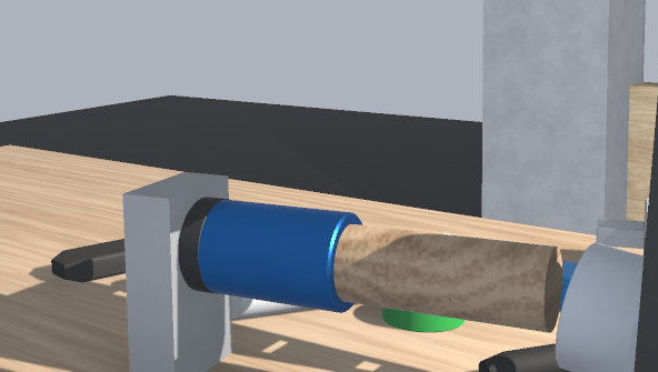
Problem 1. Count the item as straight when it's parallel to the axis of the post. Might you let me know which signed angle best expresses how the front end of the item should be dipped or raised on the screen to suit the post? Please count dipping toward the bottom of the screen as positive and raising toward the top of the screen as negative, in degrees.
+10°

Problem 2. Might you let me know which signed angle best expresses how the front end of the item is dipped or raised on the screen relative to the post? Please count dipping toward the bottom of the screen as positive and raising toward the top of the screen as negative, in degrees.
-10°

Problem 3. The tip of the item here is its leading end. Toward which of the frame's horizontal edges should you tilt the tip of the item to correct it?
Toward the bottom edge

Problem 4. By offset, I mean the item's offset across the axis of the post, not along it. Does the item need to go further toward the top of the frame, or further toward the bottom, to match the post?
Further toward the top

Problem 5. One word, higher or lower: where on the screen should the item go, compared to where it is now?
higher

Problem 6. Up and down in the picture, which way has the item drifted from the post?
Down

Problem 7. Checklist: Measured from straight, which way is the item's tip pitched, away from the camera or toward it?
The tip is pitched 3° away from the camera.
